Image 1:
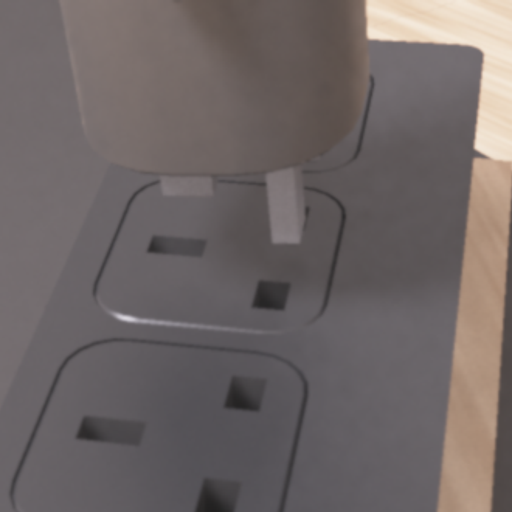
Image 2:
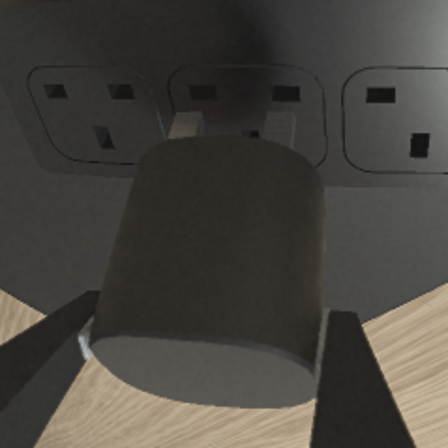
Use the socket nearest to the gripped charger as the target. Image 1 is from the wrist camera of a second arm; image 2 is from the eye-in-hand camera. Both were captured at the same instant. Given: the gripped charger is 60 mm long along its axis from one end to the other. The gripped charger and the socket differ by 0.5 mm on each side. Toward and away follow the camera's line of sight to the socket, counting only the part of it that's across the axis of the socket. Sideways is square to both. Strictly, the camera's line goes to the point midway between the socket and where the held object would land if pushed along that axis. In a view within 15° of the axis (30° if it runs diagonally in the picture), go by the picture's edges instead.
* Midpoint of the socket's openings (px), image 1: x=223, y=250
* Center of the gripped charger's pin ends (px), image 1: x=238, y=191
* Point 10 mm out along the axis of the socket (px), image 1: x=222, y=196
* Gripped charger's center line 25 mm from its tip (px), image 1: x=221, y=44
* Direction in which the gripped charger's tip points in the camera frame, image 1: [0.13, 0.74, 0.66]
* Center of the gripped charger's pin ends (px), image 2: x=241, y=144
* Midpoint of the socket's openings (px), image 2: x=248, y=121
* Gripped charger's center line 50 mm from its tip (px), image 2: x=211, y=333
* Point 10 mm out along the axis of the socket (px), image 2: x=241, y=147
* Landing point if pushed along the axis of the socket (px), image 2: x=250, y=114
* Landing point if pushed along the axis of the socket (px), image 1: x=238, y=254
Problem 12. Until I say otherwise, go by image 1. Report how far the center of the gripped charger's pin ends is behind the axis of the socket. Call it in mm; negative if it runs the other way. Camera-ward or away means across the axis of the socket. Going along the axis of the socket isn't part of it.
-1
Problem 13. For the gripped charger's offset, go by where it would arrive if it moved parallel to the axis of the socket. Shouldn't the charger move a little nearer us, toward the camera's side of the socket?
No
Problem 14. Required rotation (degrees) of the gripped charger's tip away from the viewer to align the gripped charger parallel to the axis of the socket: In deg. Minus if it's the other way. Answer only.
-1.3
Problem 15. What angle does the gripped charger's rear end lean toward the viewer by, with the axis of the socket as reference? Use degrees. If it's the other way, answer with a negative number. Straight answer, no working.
1.3
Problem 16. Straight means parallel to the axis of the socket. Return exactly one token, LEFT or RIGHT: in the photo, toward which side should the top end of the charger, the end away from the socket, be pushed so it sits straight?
RIGHT
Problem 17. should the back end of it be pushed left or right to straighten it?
right
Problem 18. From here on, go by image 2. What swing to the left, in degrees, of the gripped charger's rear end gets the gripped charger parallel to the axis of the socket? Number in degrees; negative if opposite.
3.7
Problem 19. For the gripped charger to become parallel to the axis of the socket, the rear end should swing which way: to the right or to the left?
Left
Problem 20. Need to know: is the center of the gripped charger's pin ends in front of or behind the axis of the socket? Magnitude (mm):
In front, 3 mm
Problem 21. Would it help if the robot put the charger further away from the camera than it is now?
Yes
